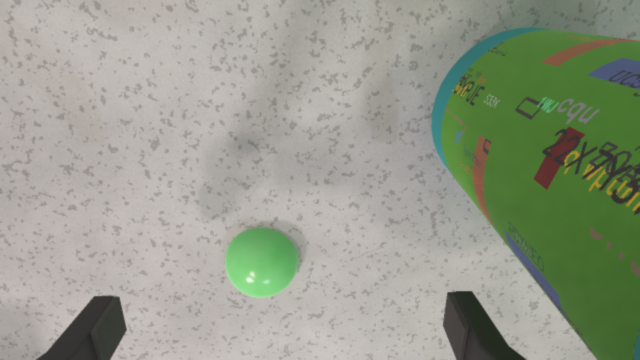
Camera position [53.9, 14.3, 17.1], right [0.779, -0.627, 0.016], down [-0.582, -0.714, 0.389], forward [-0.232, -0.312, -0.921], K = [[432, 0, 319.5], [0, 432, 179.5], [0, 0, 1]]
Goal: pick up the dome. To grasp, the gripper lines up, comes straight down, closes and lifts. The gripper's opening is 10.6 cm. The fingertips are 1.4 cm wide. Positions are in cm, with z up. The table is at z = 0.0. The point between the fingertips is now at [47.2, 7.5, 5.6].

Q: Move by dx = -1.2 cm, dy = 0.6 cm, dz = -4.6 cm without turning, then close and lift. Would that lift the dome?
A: No.

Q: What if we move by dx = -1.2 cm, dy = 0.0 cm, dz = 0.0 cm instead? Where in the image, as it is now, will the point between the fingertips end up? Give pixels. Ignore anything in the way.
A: [258, 328]

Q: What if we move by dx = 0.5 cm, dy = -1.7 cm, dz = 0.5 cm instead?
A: [328, 345]

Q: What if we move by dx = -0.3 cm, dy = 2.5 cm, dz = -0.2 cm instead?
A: [225, 262]

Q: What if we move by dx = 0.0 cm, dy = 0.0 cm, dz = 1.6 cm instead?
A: [281, 346]

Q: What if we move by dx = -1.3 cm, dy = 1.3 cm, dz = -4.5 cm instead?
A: [247, 236]
